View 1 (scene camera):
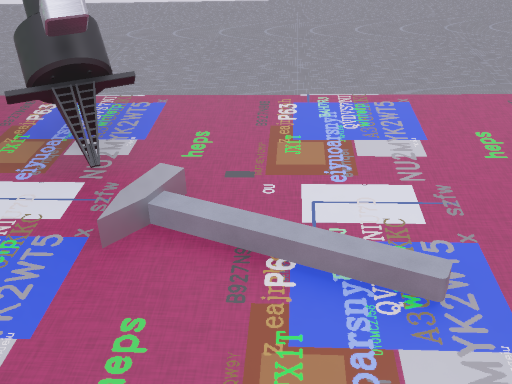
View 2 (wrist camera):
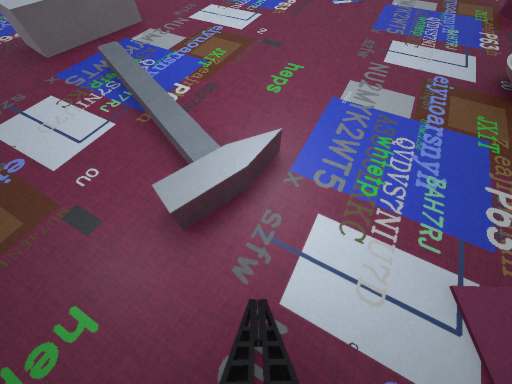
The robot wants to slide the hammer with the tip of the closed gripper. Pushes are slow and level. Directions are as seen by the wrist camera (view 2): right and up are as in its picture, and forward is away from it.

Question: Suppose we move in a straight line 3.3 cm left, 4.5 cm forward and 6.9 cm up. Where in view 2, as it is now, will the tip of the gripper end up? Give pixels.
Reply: (211, 174)

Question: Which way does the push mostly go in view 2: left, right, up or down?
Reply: up

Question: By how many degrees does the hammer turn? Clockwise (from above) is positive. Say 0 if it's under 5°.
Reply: 0

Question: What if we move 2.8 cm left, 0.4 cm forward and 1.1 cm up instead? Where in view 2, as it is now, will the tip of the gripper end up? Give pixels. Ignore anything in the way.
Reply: (205, 276)
